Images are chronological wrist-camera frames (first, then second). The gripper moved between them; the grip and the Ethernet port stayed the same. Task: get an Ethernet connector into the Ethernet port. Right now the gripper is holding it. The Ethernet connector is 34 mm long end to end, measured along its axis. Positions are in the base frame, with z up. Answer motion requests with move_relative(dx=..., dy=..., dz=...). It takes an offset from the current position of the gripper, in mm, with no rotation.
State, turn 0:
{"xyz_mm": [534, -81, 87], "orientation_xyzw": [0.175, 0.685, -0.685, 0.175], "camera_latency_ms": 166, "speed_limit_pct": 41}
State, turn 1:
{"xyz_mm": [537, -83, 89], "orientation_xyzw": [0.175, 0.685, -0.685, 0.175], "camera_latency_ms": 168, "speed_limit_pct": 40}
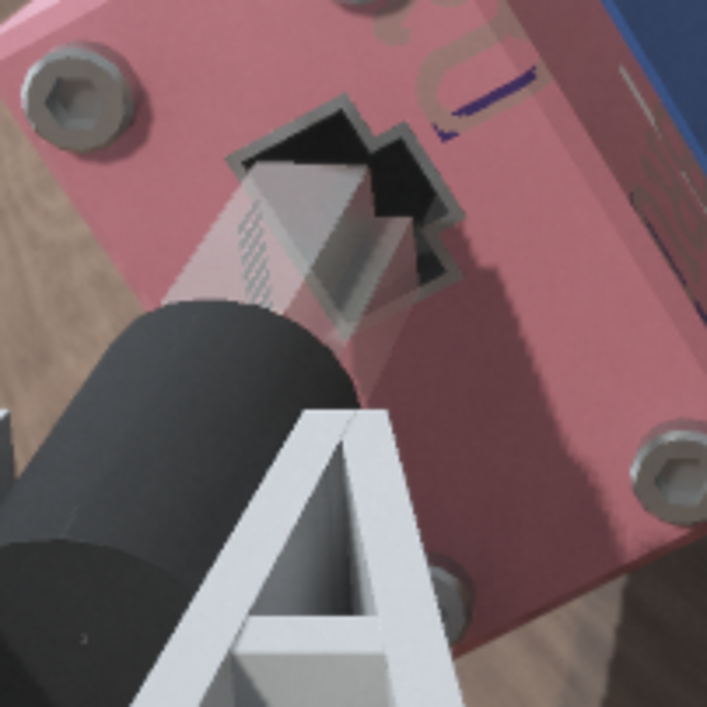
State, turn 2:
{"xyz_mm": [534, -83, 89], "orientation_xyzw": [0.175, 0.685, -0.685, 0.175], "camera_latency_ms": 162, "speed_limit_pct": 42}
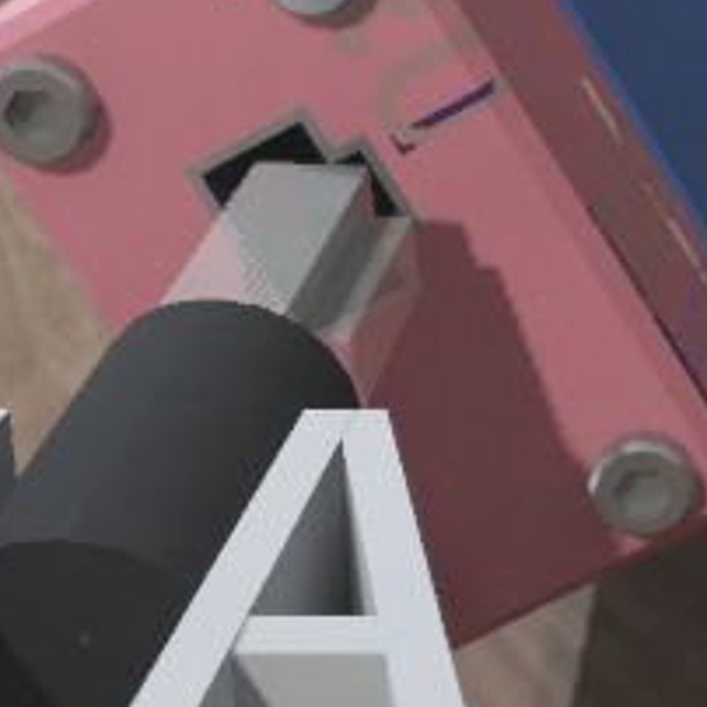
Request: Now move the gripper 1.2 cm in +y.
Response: move_relative(dx=0, dy=12, dz=0)
